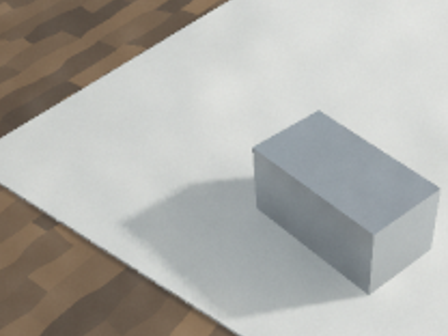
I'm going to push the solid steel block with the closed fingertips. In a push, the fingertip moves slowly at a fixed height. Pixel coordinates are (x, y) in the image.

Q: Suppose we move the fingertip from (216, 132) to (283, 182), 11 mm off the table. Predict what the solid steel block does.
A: It slides, and turns counterclockwise by about 10° (seen from above).
